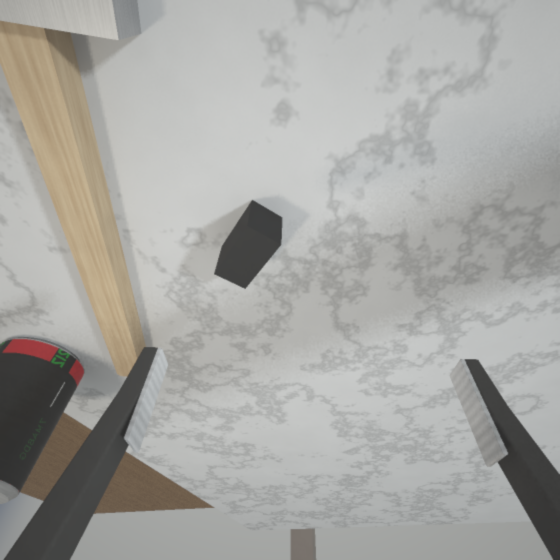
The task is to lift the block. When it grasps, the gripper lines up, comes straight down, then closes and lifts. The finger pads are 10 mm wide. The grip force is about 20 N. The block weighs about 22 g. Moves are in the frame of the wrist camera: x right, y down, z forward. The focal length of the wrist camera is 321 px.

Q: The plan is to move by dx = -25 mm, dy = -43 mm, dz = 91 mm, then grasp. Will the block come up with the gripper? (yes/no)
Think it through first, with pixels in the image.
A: Open fingertips: [177, 252] and [333, 258]
Their height above the table: 14 mm
Way in: clear.
The fingers overlap it by 15 mm from their tips.
Width at the pads: 27 mm
Once gripped, the pads press on it about 5° from head-on.
Weight: about 22 g
Center of mass: [248, 245], 9 mm horizontally from the middle of where it's gripped
The pads can hold that.
Answer: yes

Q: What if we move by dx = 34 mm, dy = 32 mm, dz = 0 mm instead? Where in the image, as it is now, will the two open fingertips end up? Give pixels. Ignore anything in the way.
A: [267, 450] and [556, 461]

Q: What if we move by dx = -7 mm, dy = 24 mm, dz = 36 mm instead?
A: [177, 391] and [394, 399]

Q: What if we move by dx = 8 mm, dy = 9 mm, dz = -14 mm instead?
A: [174, 397] and [506, 409]
